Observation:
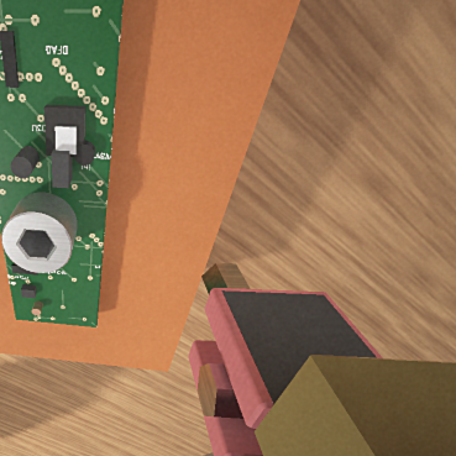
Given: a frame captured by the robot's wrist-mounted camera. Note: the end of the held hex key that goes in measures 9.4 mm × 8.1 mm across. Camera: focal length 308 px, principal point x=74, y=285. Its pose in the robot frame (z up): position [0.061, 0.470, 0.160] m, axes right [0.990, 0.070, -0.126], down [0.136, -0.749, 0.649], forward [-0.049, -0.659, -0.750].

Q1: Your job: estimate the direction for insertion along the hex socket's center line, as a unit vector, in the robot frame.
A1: [0.00, 0.00, -1.00]
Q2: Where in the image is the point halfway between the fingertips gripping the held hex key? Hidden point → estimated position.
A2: x=249, y=327
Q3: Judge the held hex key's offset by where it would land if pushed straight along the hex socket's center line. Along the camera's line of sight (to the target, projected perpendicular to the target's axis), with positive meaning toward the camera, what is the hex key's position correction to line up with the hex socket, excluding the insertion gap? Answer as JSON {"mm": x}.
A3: {"mm": 6.2}
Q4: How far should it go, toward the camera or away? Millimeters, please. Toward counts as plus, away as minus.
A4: +6.2 mm
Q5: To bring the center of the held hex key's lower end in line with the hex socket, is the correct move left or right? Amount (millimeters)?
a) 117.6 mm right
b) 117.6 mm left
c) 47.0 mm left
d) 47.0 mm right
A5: c
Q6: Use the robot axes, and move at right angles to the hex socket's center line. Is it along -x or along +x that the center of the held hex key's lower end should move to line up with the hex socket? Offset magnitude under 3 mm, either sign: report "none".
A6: -x
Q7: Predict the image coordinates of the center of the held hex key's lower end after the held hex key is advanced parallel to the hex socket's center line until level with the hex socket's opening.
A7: x=215, y=263
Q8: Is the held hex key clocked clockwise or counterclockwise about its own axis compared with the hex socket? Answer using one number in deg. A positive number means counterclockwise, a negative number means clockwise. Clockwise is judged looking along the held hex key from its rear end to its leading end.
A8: 1
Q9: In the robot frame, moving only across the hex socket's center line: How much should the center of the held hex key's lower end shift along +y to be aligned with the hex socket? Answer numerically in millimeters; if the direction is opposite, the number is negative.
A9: -1.7
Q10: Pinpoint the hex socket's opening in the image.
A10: x=36, y=245
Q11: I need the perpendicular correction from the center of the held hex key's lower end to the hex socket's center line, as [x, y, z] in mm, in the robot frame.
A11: [-47.4, -1.7, 0.0]
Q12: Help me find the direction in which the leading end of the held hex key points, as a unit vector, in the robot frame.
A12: [-0.05, -0.04, -1.00]
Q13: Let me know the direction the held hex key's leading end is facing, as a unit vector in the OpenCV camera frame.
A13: [0.08, -0.62, 0.78]
